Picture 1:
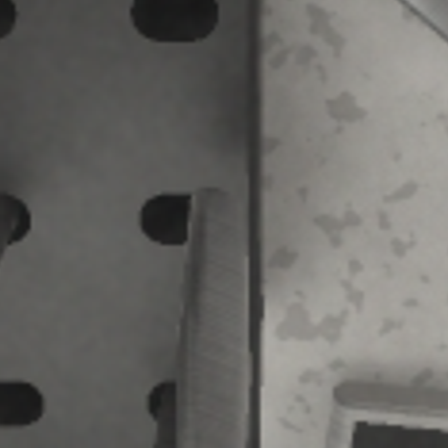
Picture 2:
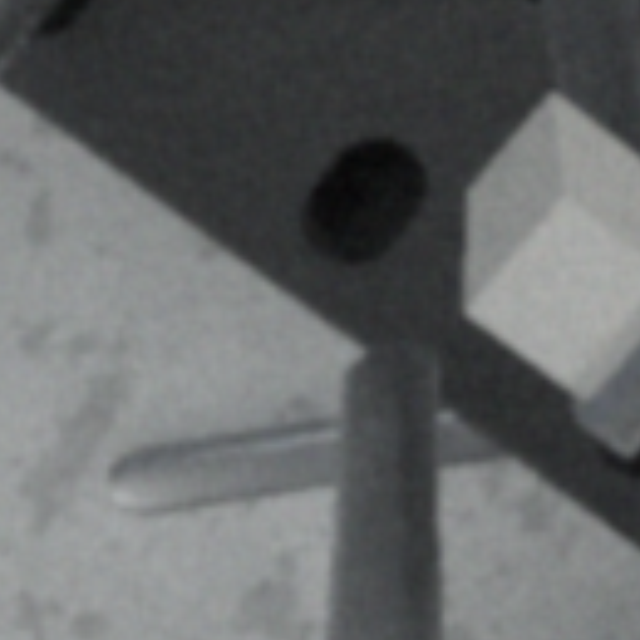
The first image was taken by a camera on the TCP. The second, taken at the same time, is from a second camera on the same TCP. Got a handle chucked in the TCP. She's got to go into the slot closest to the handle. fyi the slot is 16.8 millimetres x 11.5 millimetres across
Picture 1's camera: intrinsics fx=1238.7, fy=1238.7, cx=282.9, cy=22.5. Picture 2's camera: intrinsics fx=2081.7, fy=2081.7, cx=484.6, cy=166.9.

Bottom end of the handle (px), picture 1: (219, 198)
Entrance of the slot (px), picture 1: (180, 219)
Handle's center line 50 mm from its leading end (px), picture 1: (214, 327)
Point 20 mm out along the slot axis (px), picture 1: (172, 269)
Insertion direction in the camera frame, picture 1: [0.00, -0.32, 0.95]
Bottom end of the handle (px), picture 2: (390, 355)
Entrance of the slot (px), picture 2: (364, 202)
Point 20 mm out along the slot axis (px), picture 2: (353, 266)
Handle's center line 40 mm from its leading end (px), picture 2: (385, 558)
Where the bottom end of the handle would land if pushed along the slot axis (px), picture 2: (394, 311)
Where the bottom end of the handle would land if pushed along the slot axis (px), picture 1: (222, 169)

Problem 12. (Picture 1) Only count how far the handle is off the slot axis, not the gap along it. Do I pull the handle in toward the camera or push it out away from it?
Push it out away from the camera, 12 mm.

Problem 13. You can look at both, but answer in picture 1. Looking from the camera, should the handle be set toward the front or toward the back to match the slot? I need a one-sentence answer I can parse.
It should be set toward the back.

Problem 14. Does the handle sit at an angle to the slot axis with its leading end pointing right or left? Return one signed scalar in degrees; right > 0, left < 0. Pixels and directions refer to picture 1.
-1.5

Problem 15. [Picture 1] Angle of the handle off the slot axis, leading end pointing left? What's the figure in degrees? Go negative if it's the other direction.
+1.5

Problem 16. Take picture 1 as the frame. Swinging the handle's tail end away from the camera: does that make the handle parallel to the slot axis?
Yes

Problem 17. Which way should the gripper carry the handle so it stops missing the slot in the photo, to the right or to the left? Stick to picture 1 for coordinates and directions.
It should carry it to the left.

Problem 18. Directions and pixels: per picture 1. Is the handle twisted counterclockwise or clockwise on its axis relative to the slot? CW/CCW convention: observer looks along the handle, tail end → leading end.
Clockwise
